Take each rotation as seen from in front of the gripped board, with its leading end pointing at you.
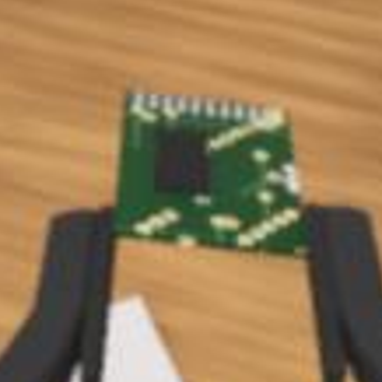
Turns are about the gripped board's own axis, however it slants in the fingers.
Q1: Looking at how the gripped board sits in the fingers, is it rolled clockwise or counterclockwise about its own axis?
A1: Counterclockwise
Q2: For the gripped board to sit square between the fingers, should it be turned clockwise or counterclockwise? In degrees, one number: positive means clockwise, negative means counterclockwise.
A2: +10
